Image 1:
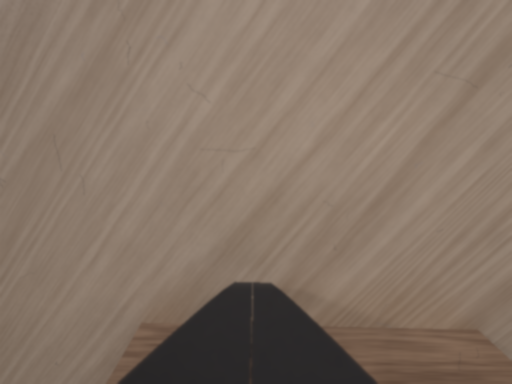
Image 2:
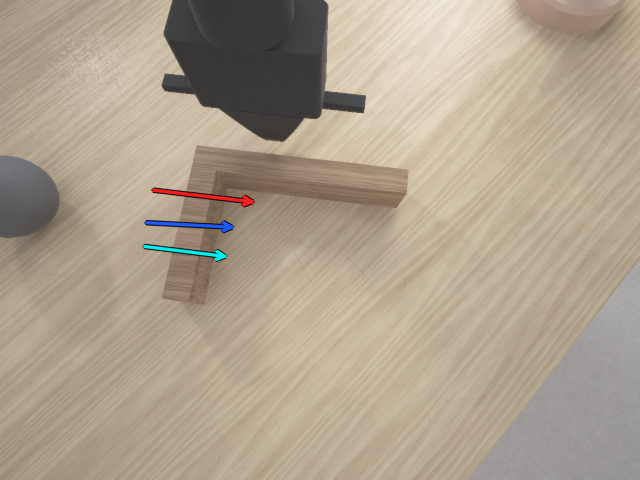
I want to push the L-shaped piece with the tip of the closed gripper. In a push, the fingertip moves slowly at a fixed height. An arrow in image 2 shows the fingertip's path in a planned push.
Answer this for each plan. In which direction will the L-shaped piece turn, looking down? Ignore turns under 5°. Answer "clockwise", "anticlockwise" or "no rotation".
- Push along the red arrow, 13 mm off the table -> no rotation
